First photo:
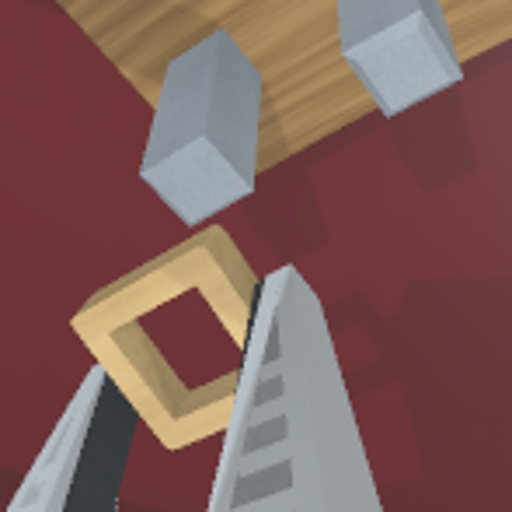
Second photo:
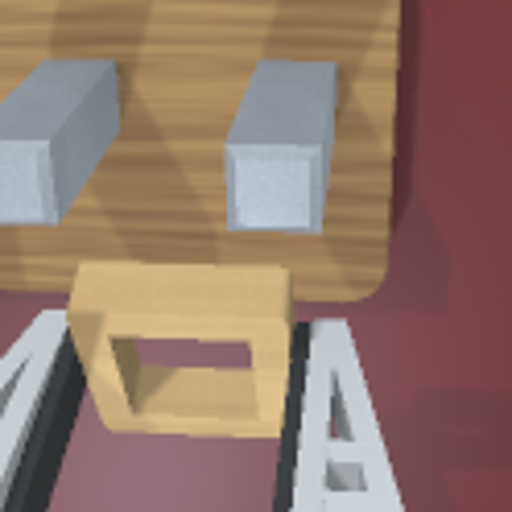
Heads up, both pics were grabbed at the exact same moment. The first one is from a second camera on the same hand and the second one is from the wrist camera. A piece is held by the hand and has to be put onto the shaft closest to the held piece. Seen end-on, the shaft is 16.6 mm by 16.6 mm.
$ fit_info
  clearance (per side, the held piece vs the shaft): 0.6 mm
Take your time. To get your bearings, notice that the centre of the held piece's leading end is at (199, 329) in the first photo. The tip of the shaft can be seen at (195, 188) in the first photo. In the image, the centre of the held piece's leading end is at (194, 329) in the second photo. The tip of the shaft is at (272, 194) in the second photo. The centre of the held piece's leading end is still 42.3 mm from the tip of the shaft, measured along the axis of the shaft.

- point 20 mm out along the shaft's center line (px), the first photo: (185, 255)
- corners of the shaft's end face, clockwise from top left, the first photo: (151, 182), (200, 152), (239, 195), (190, 223)
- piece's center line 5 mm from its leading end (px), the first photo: (190, 345)
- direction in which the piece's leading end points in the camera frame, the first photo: [0.12, -0.47, 0.87]
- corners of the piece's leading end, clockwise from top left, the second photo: (77, 259), (292, 265), (299, 390), (114, 382)
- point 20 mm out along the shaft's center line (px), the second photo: (258, 249)
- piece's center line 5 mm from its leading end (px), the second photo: (190, 359)
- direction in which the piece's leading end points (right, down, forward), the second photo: [0.01, -0.78, 0.62]
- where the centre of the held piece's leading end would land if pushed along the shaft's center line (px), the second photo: (237, 195)
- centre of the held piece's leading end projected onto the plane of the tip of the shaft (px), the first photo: (218, 173)
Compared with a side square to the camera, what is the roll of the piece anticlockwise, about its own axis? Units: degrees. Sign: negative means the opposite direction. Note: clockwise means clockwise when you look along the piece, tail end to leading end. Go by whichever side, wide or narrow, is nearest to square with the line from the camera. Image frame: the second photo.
+12
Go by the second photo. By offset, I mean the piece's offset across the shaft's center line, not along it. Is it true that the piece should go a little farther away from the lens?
No
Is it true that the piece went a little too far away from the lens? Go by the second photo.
Yes
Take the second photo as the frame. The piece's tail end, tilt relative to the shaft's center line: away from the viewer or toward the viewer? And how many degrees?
19° away
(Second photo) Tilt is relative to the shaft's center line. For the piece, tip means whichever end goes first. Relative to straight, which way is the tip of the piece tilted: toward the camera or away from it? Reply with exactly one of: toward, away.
toward
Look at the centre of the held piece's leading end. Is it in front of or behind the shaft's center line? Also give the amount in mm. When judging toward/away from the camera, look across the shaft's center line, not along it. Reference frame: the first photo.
4.7 mm in front
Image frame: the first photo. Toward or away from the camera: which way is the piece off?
Toward the camera
